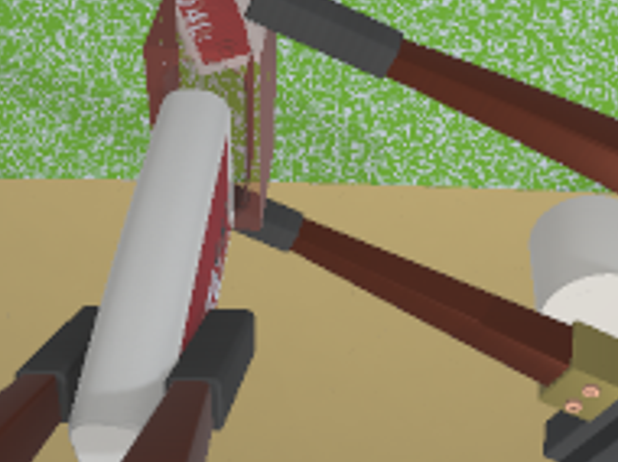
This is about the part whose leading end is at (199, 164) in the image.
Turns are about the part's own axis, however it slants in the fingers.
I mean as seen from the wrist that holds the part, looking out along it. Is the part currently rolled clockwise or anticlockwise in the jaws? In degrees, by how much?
6 deg clockwise
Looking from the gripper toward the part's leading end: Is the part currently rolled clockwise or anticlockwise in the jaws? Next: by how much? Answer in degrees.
6 deg clockwise
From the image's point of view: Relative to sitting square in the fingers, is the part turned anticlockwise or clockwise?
clockwise
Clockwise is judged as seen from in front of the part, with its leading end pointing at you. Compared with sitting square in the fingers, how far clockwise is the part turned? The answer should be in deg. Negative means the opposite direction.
-6
